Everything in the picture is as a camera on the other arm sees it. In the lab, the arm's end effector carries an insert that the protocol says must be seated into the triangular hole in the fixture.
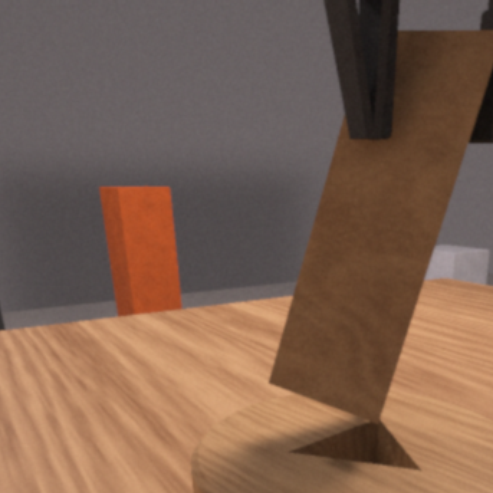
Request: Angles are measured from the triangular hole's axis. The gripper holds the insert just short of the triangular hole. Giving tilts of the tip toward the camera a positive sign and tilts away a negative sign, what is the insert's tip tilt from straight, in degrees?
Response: +14.7°
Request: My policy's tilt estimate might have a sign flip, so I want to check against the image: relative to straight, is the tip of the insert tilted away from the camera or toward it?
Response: The tip is tilted toward the camera.
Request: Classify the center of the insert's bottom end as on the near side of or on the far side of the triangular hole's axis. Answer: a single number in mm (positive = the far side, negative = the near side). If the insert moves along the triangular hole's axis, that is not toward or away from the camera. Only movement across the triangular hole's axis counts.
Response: 5.4
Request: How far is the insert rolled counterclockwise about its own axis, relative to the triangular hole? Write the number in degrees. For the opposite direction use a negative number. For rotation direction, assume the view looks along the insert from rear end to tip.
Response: -15.5
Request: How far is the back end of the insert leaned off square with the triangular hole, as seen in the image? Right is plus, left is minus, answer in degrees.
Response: 16.1°
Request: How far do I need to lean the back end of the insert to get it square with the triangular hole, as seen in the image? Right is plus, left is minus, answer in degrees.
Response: -16.1°
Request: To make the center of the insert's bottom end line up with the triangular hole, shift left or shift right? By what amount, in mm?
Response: right, 5.4 mm
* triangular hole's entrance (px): (362, 445)
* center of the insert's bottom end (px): (338, 404)
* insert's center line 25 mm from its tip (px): (372, 292)
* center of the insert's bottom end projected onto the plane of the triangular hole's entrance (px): (338, 434)
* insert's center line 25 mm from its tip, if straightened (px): (339, 289)
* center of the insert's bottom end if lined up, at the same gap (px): (363, 413)
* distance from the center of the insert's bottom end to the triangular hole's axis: 7.6 mm
